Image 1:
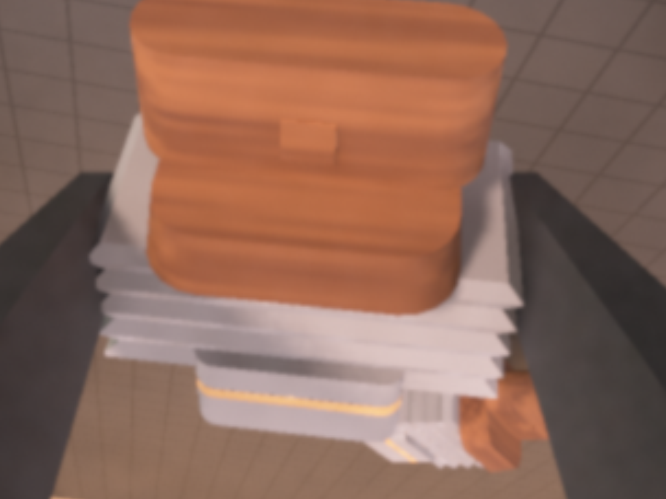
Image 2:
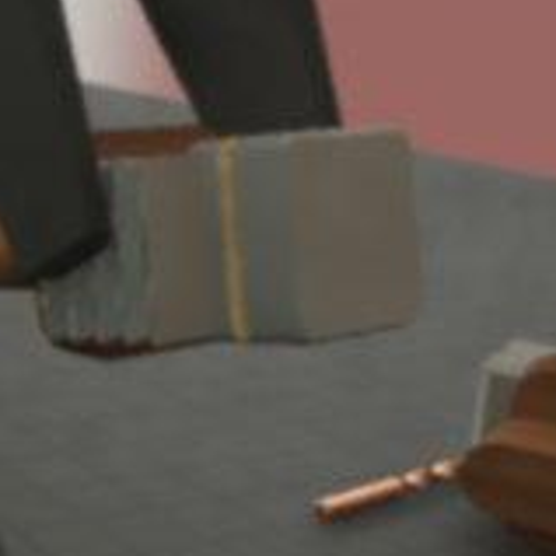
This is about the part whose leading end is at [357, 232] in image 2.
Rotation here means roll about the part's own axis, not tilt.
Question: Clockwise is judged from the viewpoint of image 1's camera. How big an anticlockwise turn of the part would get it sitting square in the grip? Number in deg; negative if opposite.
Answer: 6.2

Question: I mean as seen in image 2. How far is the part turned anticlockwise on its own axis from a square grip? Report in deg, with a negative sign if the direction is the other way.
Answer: 6.2
